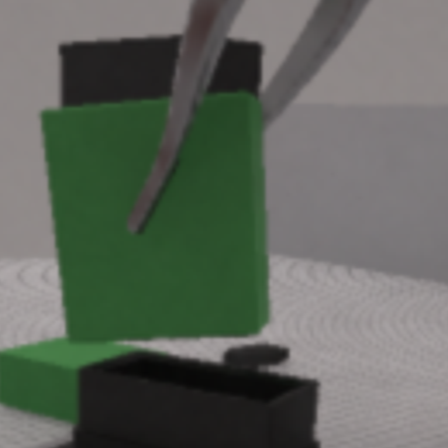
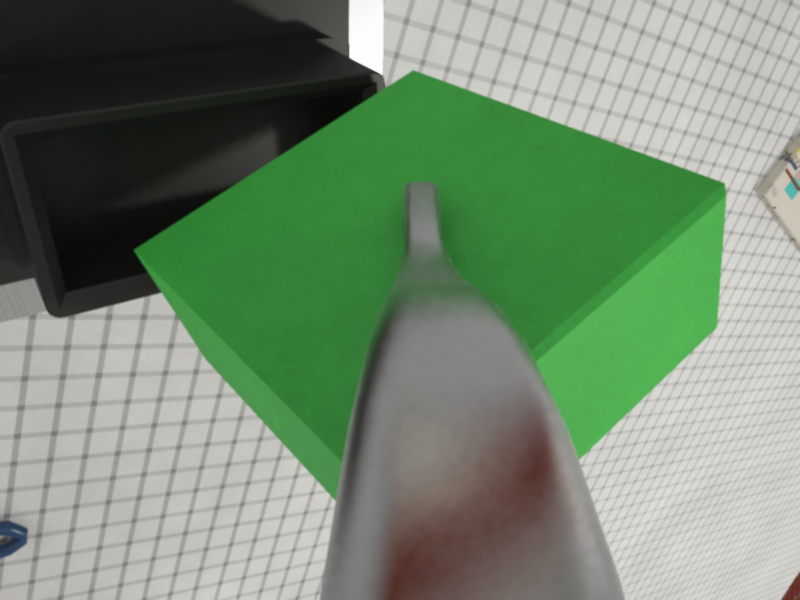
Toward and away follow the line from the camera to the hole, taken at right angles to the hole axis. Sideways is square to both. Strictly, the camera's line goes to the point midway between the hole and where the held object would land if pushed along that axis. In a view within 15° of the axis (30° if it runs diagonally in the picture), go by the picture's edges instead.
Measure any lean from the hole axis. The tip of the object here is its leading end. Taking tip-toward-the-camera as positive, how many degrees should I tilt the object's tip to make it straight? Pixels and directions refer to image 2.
-4 degrees

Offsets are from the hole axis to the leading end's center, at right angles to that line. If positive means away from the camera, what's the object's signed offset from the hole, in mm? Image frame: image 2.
+9.1 mm

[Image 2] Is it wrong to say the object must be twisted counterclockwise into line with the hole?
Yes

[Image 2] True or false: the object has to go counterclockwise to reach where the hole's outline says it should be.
False.

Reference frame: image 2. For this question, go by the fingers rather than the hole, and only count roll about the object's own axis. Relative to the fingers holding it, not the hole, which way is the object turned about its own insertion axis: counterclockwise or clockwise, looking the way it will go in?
Counterclockwise

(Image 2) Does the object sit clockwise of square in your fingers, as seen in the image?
No

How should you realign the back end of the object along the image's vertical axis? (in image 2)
Tilt it down
